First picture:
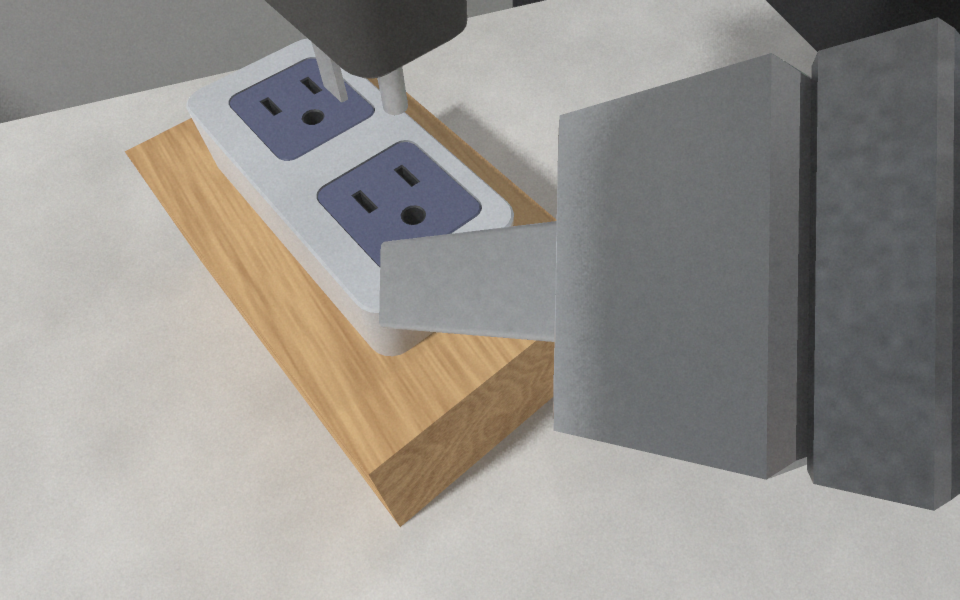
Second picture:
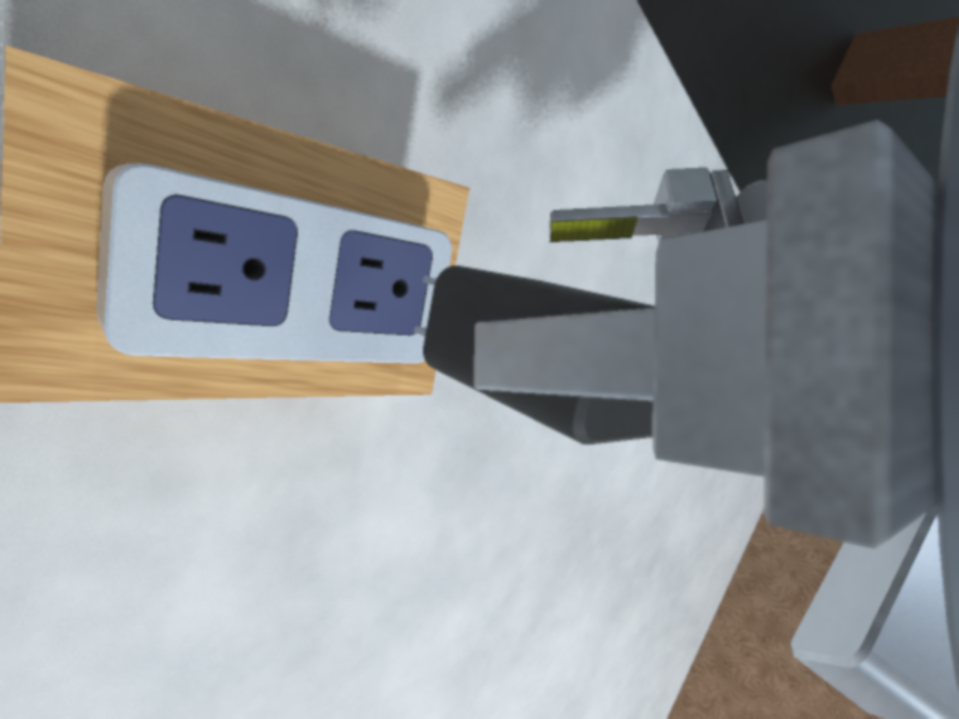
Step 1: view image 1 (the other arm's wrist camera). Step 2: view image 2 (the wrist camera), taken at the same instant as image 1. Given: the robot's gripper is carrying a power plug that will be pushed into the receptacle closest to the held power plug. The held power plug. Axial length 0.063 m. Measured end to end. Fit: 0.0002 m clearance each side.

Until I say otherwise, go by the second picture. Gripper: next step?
It's lined up and straight, so guide it straight in.
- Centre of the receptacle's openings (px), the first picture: (398, 200)
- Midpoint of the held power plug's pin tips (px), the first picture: (378, 92)
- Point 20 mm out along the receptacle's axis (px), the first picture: (387, 139)
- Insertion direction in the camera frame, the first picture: [0.01, 0.52, 0.85]
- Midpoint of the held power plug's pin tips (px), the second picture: (444, 307)
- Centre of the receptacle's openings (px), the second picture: (383, 286)
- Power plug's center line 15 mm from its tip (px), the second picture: (480, 319)
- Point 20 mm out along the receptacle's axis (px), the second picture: (418, 298)
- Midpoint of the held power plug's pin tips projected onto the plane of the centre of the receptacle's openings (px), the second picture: (383, 286)
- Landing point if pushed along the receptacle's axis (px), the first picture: (398, 201)
